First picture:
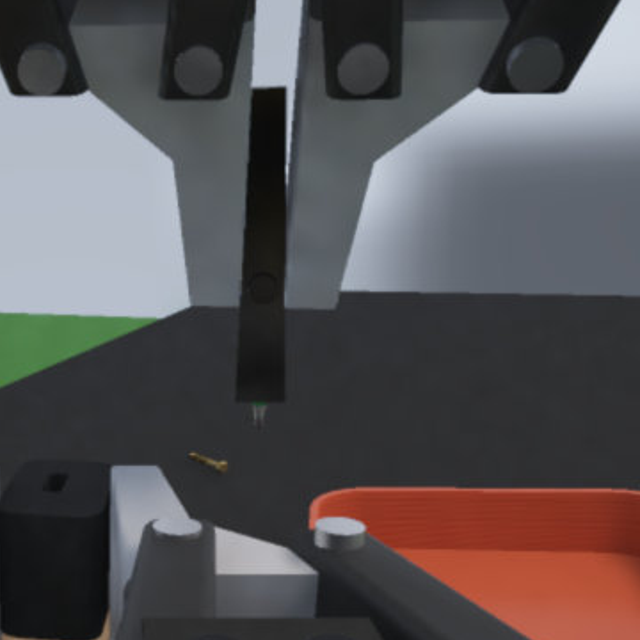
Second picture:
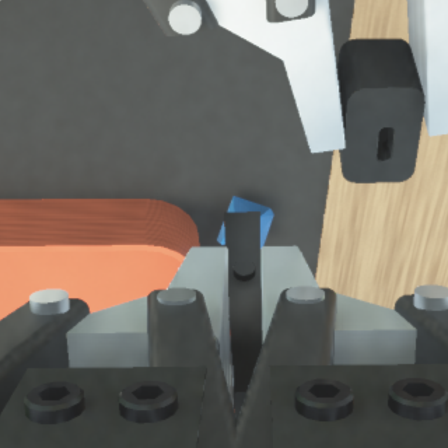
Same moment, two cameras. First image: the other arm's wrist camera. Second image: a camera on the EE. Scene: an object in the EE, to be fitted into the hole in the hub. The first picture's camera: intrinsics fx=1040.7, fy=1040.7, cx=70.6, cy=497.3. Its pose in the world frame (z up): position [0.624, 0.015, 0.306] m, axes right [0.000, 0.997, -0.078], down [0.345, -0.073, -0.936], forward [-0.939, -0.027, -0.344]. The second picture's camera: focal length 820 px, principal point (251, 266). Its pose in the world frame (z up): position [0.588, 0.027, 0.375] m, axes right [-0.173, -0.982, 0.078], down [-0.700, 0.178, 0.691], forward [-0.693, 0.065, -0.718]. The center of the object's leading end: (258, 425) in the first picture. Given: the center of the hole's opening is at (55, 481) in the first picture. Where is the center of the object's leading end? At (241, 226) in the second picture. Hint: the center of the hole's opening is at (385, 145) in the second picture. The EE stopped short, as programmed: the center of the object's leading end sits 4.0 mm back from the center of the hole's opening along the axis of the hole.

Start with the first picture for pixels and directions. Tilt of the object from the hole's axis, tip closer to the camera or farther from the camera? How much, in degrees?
1° farther

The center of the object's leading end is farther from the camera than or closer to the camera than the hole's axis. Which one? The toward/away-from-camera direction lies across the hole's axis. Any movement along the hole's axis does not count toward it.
farther

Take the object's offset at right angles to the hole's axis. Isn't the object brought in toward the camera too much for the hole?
No

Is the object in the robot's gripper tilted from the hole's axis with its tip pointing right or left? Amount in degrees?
2° right

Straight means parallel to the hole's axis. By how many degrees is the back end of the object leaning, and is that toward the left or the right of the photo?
2°, toward the left.
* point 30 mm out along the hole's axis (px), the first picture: (53, 230)
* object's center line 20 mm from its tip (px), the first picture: (263, 270)
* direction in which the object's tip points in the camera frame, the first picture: [0.04, 0.93, 0.38]
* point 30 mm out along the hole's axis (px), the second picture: (411, 269)
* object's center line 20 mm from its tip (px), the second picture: (244, 306)
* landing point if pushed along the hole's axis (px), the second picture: (241, 211)
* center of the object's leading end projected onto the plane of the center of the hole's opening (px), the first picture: (256, 454)

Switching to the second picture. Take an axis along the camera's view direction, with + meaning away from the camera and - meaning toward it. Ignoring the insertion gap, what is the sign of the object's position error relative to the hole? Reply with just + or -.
+

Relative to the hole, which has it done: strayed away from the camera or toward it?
away
